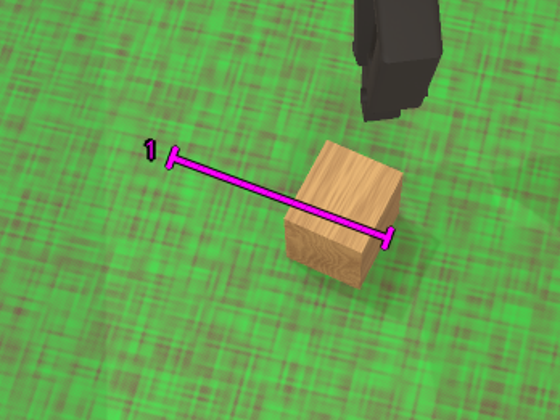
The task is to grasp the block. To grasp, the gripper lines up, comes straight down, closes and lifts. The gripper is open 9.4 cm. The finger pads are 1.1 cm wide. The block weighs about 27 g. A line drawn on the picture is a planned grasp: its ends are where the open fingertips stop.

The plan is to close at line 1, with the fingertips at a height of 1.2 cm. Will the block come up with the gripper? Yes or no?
Yes
